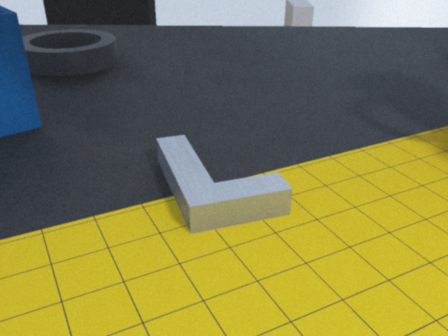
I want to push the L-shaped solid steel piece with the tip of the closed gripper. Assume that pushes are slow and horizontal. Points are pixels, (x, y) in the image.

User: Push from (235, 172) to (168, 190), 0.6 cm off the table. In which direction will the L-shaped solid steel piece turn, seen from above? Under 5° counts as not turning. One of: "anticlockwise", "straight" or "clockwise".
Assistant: anticlockwise
